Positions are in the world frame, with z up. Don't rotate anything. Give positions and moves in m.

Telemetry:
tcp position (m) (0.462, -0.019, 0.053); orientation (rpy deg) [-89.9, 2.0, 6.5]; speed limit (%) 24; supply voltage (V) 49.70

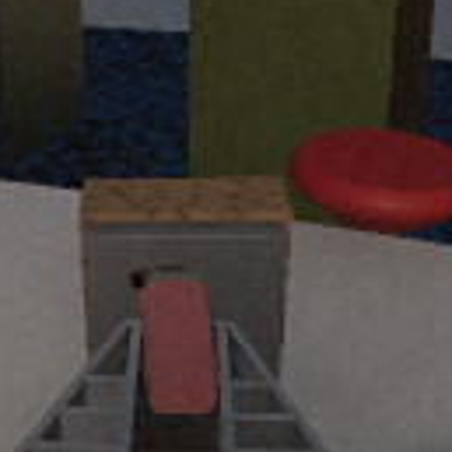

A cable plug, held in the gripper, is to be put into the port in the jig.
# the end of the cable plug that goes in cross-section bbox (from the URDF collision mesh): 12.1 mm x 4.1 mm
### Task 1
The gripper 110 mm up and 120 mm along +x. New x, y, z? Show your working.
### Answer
Now at (0.462, -0.019, 0.053)
Move by (0.120, 0.000, 0.110)
x: 0.462 + 0.120 = 0.582
y: -0.019 + 0.000 = -0.019
z: 0.053 + 0.110 = 0.163
=> (0.582, -0.019, 0.163)
